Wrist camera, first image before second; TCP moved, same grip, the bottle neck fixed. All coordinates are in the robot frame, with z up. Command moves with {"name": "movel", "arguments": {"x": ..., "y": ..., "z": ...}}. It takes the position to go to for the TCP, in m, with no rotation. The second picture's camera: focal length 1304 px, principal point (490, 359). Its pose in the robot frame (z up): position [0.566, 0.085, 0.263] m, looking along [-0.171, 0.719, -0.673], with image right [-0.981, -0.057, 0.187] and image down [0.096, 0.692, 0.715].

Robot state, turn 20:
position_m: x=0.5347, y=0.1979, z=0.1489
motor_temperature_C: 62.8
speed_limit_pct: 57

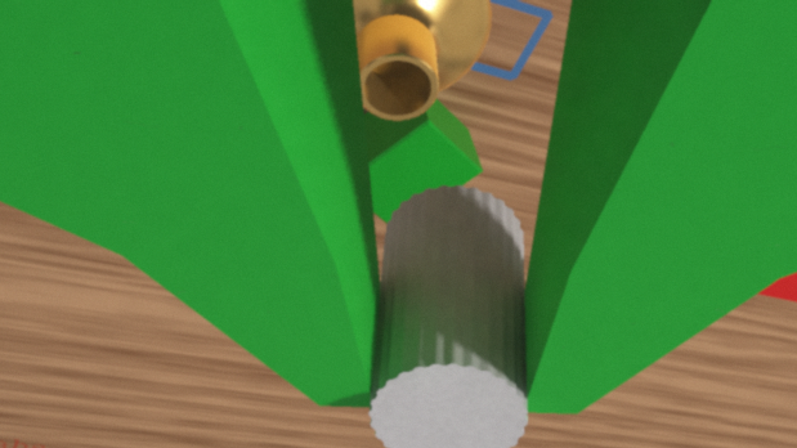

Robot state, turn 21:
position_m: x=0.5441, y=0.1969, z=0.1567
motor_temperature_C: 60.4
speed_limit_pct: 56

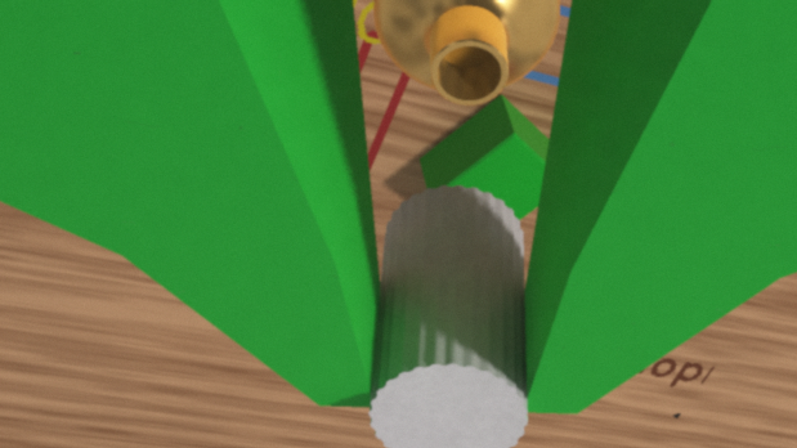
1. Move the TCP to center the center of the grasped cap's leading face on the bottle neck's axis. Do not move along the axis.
{"name": "movel", "arguments": {"x": 0.5412, "y": 0.1994, "z": 0.1572}}
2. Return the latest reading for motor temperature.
60.4 C
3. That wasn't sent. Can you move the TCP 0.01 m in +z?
{"name": "movel", "arguments": {"x": 0.5441, "y": 0.1969, "z": 0.1667}}
